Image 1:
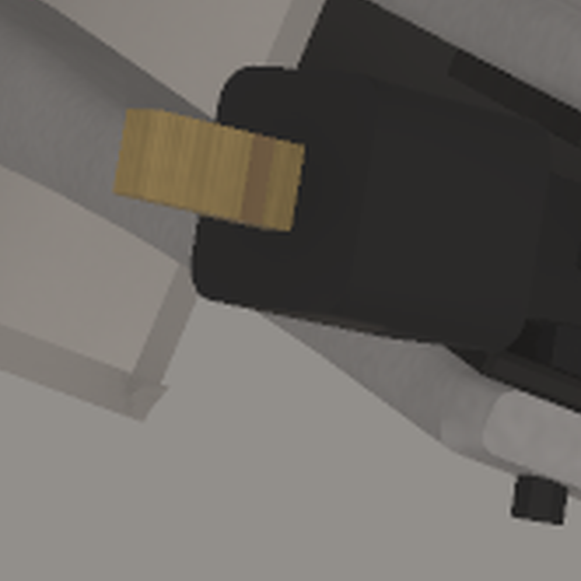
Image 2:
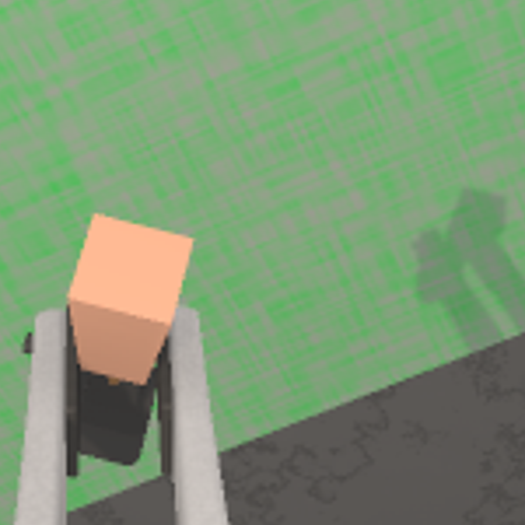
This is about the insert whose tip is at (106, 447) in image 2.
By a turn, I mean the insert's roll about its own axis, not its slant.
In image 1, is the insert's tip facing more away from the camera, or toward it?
Toward

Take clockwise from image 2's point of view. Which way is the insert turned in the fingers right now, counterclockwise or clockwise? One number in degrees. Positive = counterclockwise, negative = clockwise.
-16

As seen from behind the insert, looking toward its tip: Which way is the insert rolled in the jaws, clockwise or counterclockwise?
Clockwise
